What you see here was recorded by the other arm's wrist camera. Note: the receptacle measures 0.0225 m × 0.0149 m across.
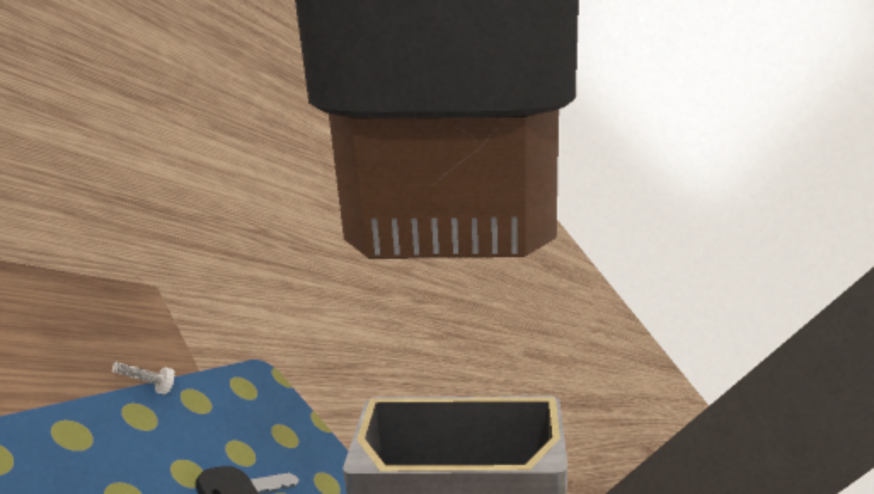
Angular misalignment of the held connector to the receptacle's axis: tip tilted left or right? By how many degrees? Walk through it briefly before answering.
Tip at (451, 236)
20 mm back along its center line: (440, 24)
If it were straight, that would be at (441, 24)
The difference has a component of 0.9 px left
At about 10.85 px/mm, that's 0.9 / 10.85 = 0.1 mm
Its tail end leans asin(0.1 / 20) = 0° that way
So: 0°
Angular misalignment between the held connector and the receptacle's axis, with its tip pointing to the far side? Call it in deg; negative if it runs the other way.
0
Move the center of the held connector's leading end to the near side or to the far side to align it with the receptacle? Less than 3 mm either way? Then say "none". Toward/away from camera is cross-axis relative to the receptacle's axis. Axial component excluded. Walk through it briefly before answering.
Tip at (451, 236), receptacle at (459, 431)
Gap along the axis ≈ 24.0 mm
Pushed straight in, it lands at (460, 430)
Its miss has a component of 0.7 px to the far side
Scale that way ≈ 4.28 px/mm
Offset = 0.7 / 4.28 = 0.2 mm
So: none
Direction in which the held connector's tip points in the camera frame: [0.01, 0.87, 0.50]
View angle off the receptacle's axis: 59°
